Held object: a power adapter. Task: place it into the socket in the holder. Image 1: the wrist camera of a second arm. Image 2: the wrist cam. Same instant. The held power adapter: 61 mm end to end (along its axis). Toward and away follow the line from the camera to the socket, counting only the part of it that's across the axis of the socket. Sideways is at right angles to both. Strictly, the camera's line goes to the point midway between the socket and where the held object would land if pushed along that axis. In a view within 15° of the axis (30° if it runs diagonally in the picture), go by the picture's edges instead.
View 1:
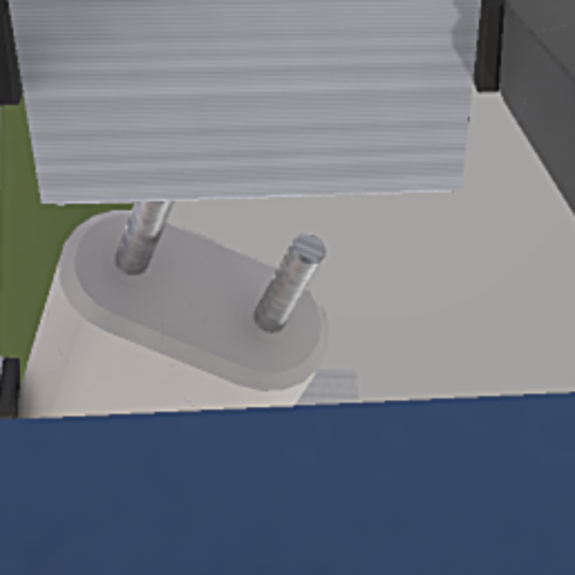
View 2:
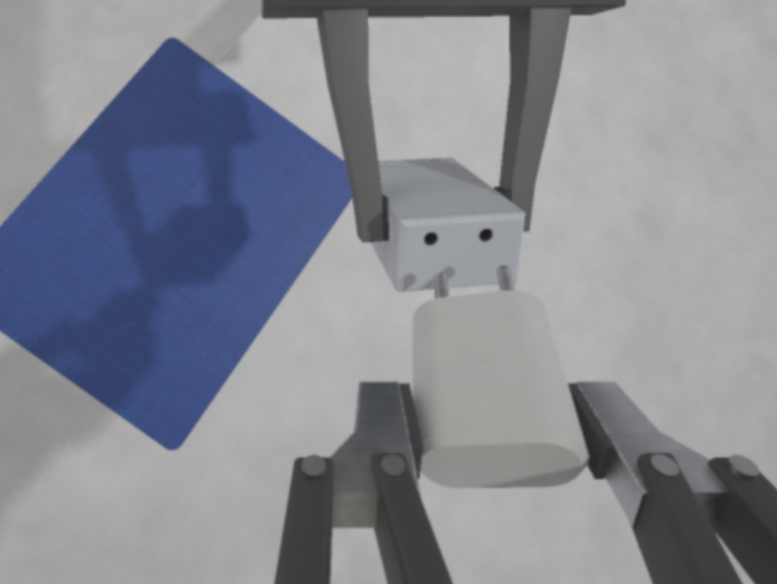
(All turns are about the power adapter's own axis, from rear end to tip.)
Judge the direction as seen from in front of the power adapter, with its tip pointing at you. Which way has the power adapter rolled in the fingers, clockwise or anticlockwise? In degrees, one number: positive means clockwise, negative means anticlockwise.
17

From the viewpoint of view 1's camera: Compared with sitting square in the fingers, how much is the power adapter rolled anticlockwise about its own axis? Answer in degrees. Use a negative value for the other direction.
-17

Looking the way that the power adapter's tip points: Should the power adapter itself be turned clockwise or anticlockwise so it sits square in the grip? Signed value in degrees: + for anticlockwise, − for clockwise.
-17

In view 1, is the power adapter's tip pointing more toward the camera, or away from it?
Toward

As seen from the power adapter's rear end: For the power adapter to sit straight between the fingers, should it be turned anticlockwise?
No
